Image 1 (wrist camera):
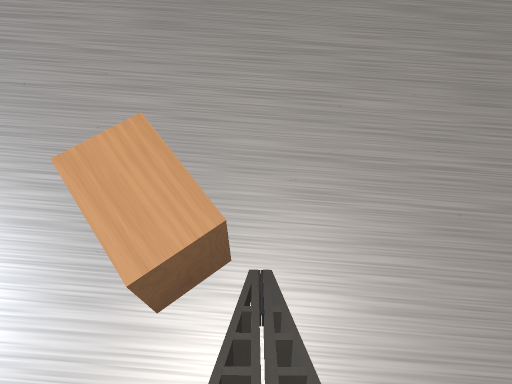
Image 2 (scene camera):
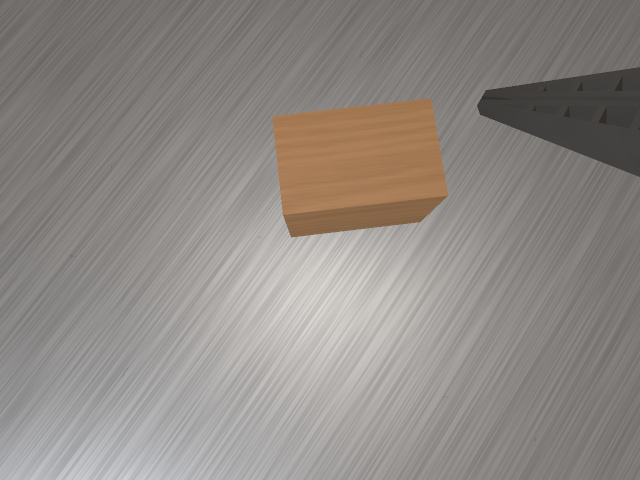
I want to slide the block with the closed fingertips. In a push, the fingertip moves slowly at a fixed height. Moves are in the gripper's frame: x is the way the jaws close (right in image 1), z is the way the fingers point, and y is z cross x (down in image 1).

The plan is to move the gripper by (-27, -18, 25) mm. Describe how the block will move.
It slides, and turns counterclockwise by about 15° (seen from above).

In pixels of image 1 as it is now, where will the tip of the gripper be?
(189, 196)

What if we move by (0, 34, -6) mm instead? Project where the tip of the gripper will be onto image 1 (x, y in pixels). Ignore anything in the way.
(258, 360)

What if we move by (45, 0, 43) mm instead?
(358, 216)

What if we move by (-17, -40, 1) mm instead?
(206, 165)

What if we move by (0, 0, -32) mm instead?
(262, 353)

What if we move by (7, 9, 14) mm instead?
(276, 272)

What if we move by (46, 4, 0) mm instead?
(392, 286)

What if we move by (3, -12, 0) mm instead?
(271, 247)
